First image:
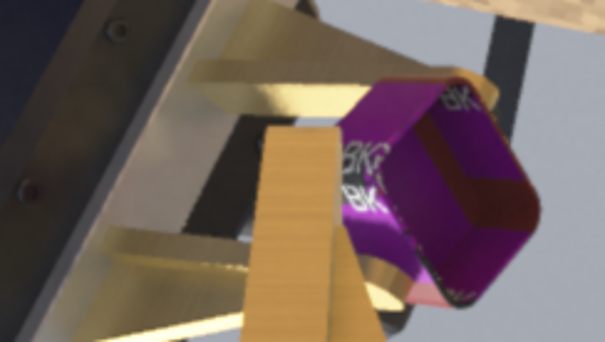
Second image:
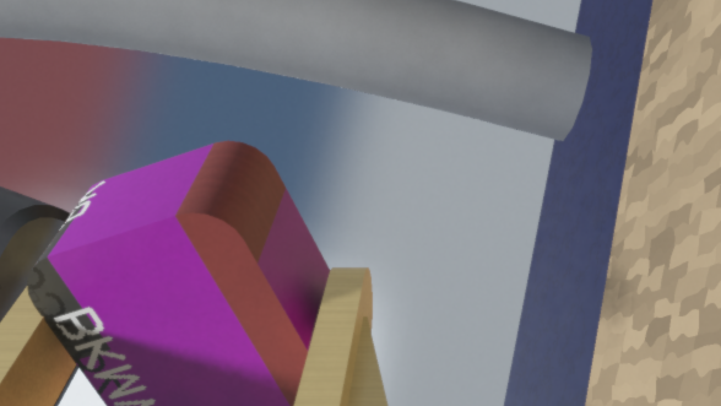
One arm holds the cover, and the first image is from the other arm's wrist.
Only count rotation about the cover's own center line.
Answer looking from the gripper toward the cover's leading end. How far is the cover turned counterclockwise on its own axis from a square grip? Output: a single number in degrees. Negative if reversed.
20

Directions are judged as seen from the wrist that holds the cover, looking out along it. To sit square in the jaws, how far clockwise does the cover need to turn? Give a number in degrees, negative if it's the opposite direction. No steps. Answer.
20

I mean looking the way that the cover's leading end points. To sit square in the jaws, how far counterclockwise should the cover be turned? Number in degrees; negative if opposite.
-20

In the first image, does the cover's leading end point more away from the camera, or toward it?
toward

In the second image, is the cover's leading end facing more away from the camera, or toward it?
away

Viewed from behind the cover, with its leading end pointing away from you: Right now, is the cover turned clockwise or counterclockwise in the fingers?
counterclockwise
